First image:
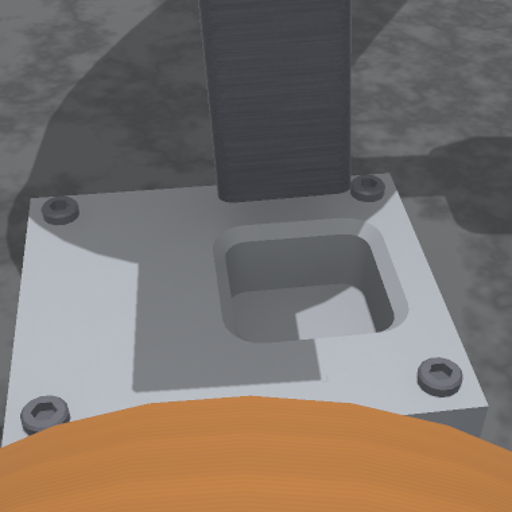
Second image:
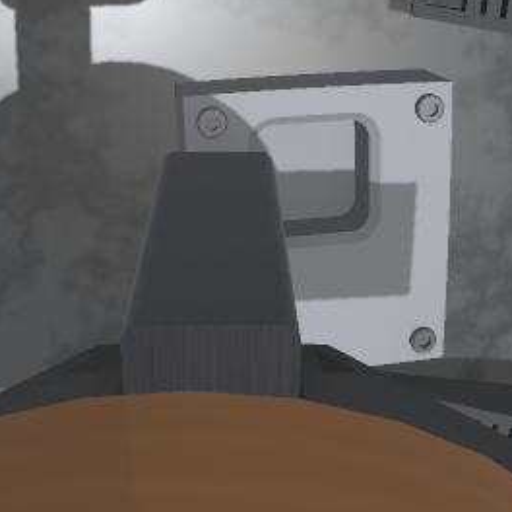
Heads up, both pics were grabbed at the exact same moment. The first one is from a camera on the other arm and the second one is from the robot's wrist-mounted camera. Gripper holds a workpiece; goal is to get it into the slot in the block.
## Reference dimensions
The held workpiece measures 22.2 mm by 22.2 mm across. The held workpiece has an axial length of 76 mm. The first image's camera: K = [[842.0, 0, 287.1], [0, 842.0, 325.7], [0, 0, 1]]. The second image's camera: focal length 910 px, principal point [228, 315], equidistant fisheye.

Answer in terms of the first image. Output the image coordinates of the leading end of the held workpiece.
[279, 169]

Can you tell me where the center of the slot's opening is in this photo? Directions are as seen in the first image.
[307, 275]

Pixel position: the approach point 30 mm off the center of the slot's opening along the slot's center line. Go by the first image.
[314, 106]

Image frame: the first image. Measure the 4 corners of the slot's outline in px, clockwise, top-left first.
[222, 234], [366, 223], [401, 321], [238, 336]

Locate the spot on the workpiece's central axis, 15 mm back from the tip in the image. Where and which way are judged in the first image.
[275, 85]

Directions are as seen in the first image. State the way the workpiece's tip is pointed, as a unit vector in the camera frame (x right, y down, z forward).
[0.04, 0.81, 0.58]

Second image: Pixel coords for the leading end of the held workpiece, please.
[217, 204]

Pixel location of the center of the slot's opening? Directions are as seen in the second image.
[315, 181]

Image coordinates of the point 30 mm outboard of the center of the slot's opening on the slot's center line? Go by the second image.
[355, 224]

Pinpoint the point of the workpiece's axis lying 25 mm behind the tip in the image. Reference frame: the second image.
[216, 250]

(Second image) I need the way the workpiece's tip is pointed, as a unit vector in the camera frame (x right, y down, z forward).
[0.00, -0.44, 0.90]

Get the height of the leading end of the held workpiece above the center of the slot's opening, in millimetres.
5.8 mm

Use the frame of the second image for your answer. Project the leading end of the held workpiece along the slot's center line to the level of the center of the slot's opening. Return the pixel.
[213, 196]

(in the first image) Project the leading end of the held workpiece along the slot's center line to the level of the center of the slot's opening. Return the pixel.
[279, 197]

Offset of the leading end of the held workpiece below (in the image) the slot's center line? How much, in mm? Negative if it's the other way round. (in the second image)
+2.4

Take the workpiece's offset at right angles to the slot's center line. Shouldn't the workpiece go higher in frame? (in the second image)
Yes

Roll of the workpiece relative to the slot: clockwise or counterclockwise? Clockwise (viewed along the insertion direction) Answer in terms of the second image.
Clockwise

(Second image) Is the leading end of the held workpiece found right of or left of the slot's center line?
Left

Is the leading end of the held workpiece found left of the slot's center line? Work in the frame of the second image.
Yes

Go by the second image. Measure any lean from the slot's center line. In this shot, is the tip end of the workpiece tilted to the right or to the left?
It's tilted to the right.

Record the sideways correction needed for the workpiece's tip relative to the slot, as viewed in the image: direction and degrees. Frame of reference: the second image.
Left, 9°

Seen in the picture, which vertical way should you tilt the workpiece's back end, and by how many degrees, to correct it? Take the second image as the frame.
Up, 3°

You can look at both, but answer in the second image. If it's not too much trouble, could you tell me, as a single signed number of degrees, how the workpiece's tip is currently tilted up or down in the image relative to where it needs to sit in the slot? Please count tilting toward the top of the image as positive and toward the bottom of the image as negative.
+3°
